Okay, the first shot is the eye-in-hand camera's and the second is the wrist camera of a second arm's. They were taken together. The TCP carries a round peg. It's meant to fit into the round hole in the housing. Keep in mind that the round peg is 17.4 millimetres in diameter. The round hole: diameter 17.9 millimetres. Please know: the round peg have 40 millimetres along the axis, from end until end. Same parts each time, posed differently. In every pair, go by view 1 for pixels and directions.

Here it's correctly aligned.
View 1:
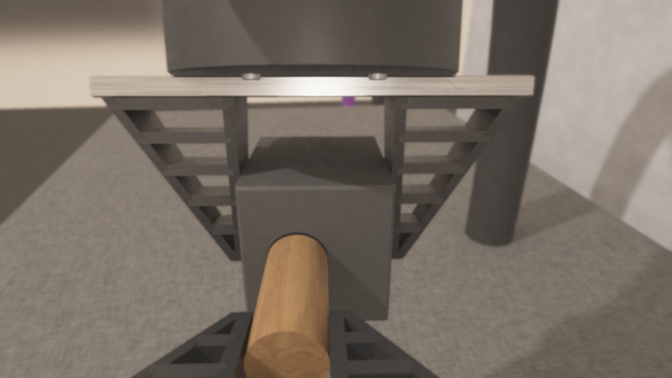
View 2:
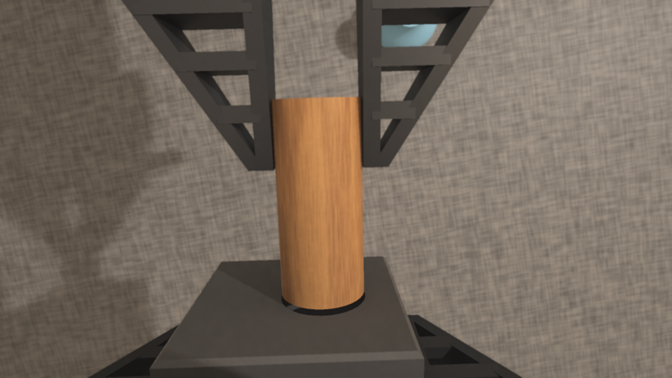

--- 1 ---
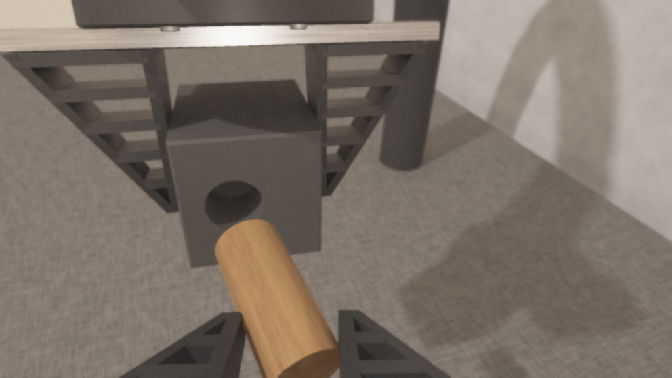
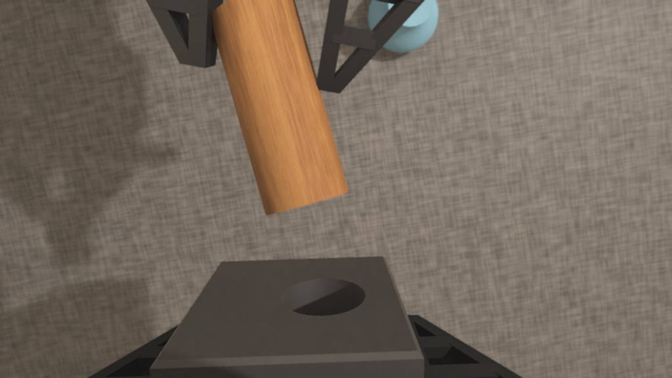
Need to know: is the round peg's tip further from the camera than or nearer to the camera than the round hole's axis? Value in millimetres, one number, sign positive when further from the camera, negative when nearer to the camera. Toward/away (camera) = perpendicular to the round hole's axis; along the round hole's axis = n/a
-0.5
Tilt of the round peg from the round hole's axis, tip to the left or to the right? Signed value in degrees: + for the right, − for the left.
-14.2
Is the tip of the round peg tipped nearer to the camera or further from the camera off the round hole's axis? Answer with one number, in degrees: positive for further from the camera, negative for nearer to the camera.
-10.7
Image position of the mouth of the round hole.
(234, 205)
